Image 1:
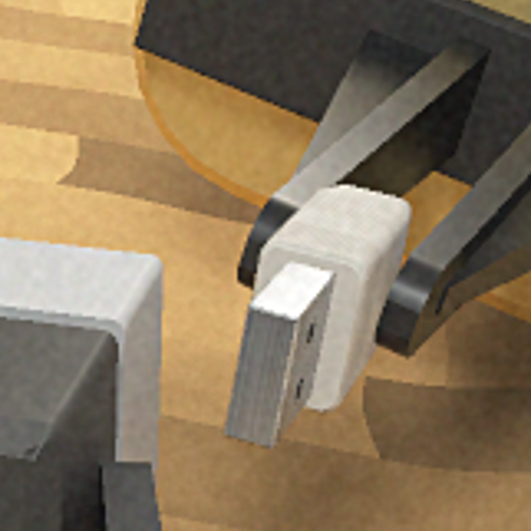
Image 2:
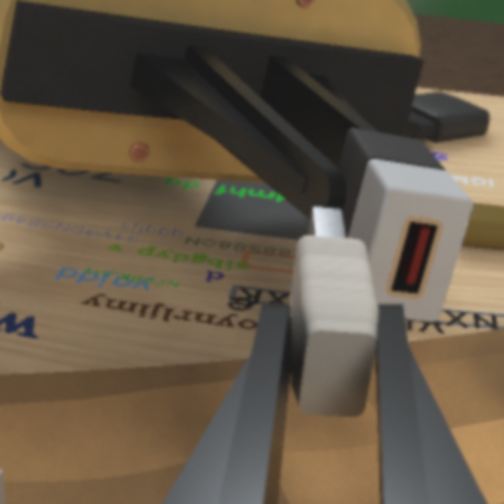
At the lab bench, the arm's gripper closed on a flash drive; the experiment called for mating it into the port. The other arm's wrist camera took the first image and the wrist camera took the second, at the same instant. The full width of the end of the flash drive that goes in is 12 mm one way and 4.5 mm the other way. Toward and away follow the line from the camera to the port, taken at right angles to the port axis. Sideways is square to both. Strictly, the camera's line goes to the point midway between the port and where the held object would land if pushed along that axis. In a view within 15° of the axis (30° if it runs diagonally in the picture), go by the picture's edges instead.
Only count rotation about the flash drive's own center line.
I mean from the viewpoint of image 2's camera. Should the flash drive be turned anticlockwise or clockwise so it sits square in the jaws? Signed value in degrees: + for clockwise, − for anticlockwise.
-8

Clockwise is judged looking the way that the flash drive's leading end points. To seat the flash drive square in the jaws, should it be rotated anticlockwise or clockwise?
anticlockwise

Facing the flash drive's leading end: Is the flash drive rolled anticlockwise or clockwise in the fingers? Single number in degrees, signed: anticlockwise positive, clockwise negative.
8
